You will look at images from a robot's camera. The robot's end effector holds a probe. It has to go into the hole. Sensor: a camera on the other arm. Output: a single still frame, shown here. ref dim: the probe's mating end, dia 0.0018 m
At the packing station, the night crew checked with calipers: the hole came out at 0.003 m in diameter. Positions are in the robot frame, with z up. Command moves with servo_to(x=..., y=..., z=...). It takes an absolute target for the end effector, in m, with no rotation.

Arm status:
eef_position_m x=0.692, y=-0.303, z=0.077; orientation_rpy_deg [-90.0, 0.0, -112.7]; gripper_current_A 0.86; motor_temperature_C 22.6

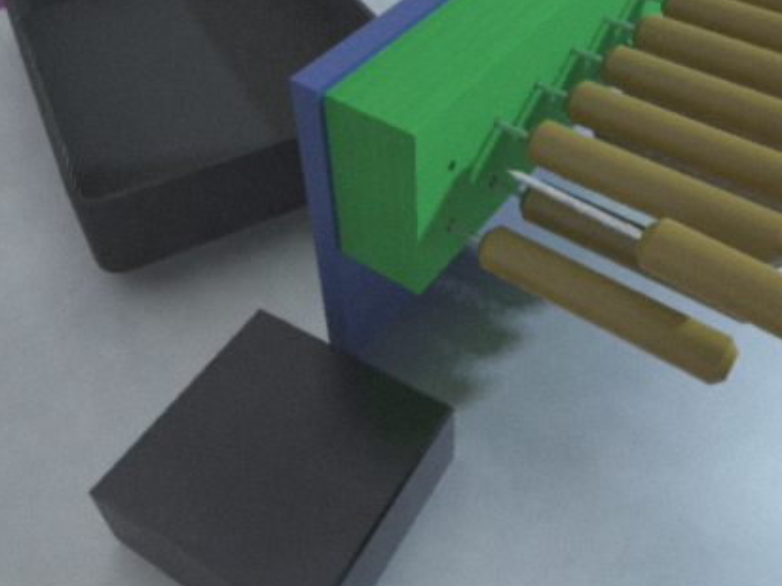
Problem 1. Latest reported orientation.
[-90.0, 0.0, -112.7]

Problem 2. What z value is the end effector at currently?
0.077
